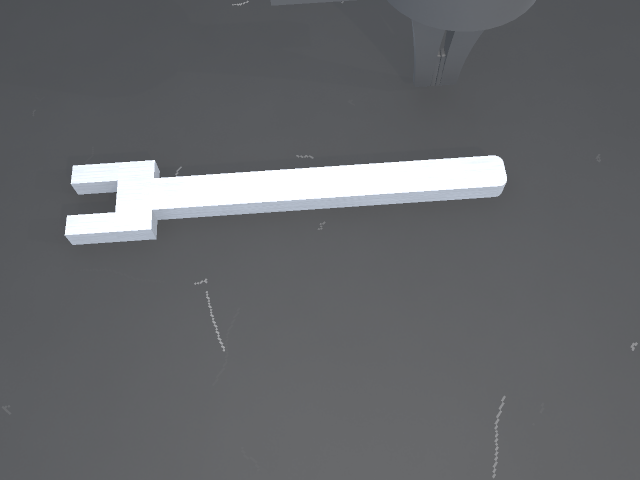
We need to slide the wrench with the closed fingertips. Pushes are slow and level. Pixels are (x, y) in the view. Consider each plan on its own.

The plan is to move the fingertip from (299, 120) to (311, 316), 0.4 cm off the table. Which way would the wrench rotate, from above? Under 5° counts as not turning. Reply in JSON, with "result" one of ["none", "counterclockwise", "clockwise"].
{"result": "clockwise"}

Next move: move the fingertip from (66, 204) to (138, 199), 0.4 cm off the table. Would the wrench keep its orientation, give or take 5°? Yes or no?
Yes

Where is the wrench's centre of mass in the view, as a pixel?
(268, 191)

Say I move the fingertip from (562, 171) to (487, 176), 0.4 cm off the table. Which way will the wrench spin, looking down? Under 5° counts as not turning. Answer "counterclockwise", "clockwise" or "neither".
neither

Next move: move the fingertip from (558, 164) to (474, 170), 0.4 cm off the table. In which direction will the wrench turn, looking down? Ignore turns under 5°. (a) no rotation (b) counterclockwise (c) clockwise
a
